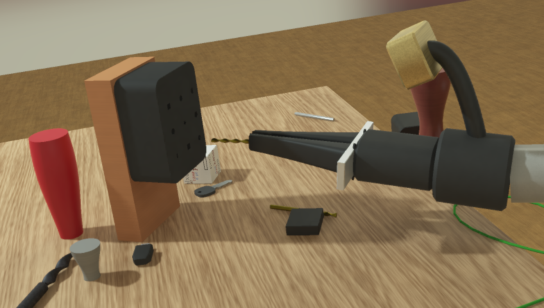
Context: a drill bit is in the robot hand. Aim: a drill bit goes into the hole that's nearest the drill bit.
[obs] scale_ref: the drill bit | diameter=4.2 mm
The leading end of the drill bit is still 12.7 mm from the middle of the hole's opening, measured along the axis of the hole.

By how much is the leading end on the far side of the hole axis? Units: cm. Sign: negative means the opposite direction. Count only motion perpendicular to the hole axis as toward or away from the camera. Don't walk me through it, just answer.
-0.12

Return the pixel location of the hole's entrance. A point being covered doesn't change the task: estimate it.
[199, 137]

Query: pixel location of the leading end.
[211, 140]

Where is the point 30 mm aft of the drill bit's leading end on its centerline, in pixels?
[242, 141]

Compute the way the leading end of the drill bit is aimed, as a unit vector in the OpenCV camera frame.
[-0.92, -0.04, 0.38]

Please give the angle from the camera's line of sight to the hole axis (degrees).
62.8 degrees

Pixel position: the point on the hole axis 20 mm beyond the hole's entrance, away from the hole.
[220, 138]

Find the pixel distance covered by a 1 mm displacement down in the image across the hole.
1.1

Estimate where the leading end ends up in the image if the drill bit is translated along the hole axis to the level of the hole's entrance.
[198, 139]

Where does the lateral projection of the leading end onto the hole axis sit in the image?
[212, 137]
